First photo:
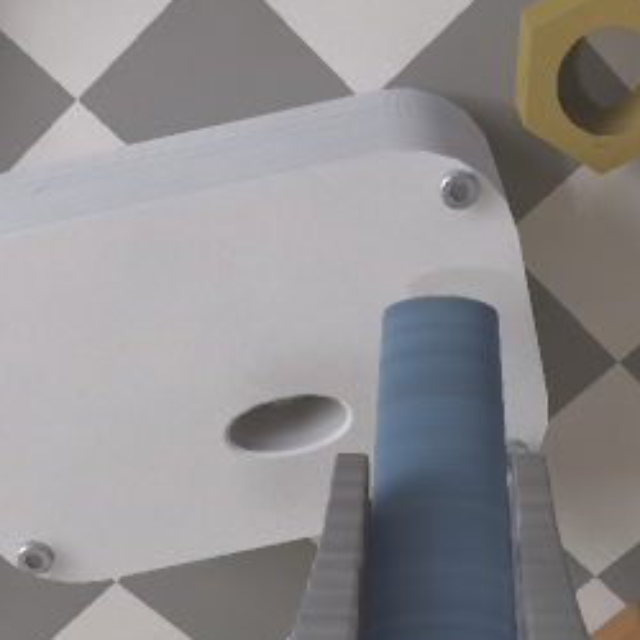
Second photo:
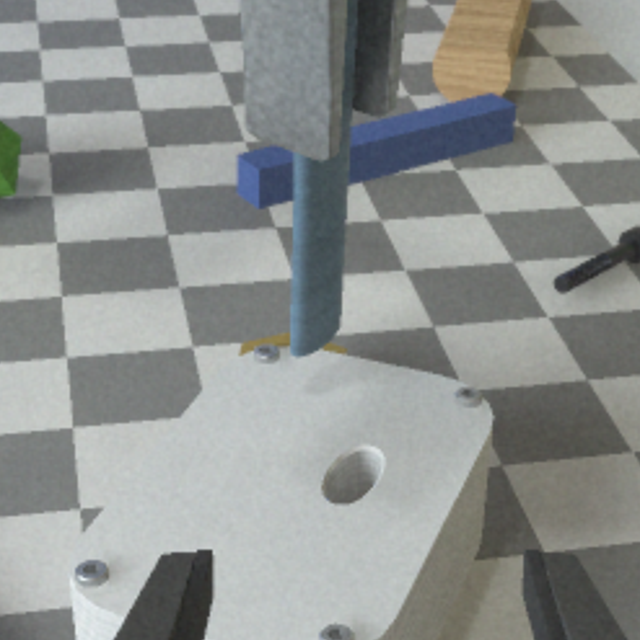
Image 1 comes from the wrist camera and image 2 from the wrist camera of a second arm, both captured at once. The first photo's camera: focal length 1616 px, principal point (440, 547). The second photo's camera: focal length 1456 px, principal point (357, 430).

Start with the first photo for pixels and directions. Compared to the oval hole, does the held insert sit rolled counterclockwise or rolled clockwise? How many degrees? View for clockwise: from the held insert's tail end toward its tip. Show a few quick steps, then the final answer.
Across its tip, its midline runs from (383, 316) to (496, 316)
Matched to the oval hole, that would run from (384, 325) to (496, 306)
So it's rolled about 11° clockwise
Answer: 11° clockwise
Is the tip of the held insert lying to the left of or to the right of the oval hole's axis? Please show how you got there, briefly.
Tip at (440, 316), oval hole at (288, 426)
Gap along the axis ≈ 9.1 mm
Pushed straight in, it lands at (433, 283)
Its miss has a component of 157.5 px right
Scale that way ≈ 8.65 px/mm
Offset = 157.5 / 8.65 = 18.2 mm
Answer: right
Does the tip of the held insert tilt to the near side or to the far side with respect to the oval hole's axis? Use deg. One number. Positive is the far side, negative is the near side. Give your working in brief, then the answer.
If it were straight, the held insert would be seen about 25° from end-on
It's seen about 29° from end-on
Its tail end leans 29 - 25 = 4° to the far side, so its tip points to the near side
Answer: -4
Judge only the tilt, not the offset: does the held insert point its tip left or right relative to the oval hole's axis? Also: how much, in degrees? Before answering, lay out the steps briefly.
Tip at (440, 316)
50 mm back along its center line: (440, 604)
If it were straight, that would be at (489, 566)
The difference has a component of 50.6 px left
At about 12.03 px/mm, that's 50.6 / 12.03 = 4.2 mm
Its tail end leans asin(4.2 / 50) = 5° that way, so its tip points right
Answer: 5° right
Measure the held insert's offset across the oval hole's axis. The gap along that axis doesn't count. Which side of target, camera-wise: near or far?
Near.
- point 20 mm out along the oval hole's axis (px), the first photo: (288, 513)
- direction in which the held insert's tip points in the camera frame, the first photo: [0.00, -0.60, 0.80]
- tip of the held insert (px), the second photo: (315, 335)
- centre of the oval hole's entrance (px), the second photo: (353, 474)
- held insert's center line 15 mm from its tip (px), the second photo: (318, 255)
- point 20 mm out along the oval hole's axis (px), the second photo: (357, 357)
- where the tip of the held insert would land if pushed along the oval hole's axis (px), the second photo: (315, 384)
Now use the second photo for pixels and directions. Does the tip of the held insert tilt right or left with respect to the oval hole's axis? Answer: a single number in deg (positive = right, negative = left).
-1
